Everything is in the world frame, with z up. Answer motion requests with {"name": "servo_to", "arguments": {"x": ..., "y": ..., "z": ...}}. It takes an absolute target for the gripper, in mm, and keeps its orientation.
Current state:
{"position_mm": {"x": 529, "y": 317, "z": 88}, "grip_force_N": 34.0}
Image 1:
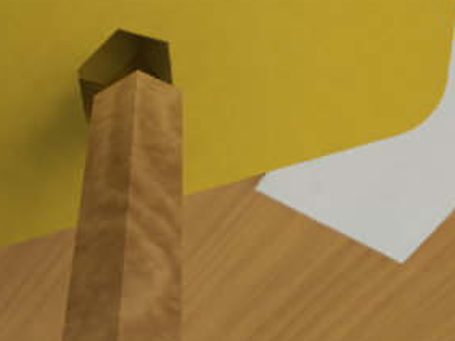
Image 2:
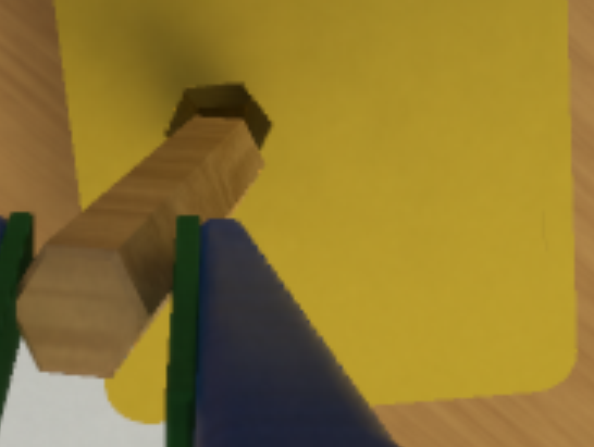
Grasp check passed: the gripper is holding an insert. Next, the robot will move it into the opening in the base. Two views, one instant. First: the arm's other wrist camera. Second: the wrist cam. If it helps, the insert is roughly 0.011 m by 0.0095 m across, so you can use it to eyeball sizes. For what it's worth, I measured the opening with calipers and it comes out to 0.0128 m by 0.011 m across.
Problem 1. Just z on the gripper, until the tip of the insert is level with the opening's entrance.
{"name": "servo_to", "arguments": {"x": 529, "y": 317, "z": 79}}
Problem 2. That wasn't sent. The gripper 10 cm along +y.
{"name": "servo_to", "arguments": {"x": 529, "y": 417, "z": 88}}
